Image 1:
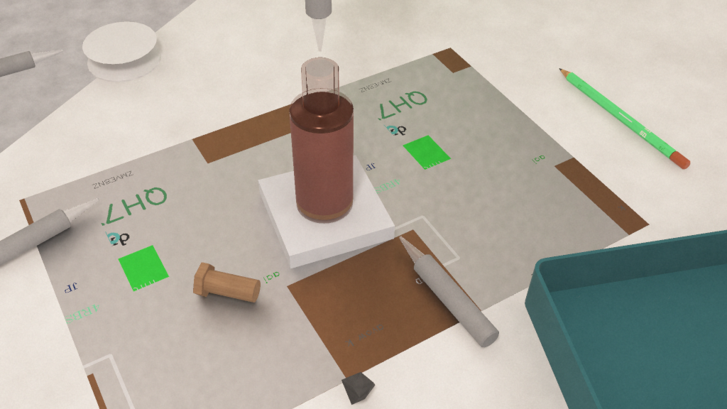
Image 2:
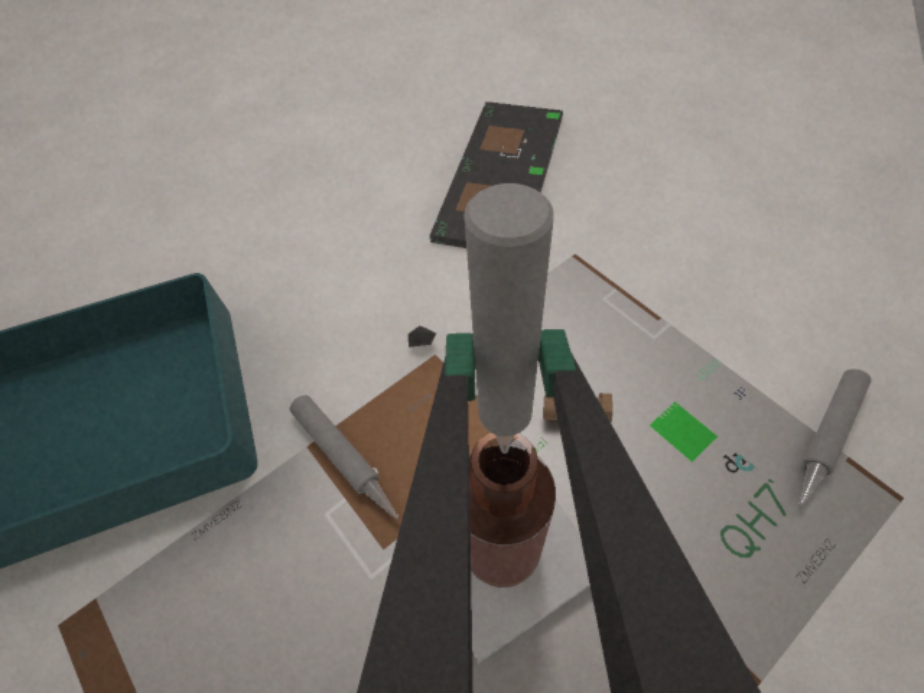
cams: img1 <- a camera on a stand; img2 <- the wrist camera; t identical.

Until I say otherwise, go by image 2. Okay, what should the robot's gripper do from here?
It's lined up and straight, so slide it straight in.
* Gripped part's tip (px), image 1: [320, 50]
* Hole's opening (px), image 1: [319, 68]
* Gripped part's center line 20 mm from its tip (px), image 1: [319, 22]
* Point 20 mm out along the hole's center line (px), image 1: [319, 40]
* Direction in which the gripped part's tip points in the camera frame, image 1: [-0.02, 0.68, 0.73]
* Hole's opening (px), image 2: [504, 460]
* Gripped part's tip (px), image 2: [504, 450]
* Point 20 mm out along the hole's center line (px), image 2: [504, 436]
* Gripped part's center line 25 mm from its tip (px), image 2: [505, 416]
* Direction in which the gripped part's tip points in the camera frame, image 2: [0.04, 0.54, 0.84]
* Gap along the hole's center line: 12.0 mm
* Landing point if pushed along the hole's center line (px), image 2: [504, 464]
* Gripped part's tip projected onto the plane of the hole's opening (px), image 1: [320, 66]
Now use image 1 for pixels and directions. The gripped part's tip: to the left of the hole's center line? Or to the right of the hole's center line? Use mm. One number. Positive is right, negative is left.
0.4
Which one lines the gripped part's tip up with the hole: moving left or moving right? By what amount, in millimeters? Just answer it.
0.4 mm left
